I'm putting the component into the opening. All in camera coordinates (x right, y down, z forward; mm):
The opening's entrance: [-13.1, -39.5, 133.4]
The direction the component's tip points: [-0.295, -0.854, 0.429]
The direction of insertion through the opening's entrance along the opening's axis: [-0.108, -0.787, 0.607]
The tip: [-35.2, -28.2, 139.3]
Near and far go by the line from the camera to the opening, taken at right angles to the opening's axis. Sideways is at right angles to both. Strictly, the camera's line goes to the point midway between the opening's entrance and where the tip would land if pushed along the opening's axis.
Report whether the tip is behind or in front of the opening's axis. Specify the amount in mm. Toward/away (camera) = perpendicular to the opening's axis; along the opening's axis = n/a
behind, 14.6 mm
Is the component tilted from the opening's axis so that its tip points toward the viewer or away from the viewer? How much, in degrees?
toward, 9°
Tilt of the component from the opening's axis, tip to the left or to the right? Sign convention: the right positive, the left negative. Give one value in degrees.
-12
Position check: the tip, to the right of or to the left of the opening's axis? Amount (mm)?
left, 20.8 mm
